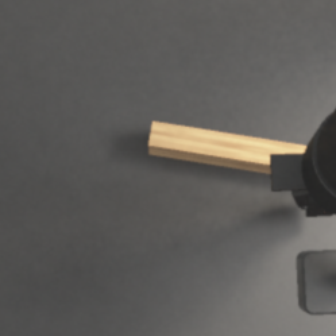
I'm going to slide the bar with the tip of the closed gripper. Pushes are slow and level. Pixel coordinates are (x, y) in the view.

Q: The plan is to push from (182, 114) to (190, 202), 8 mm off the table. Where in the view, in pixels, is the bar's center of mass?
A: (236, 151)

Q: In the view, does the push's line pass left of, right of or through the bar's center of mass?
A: Left of it

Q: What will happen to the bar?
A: It slides, and turns counterclockwise by about 50° (seen from above).
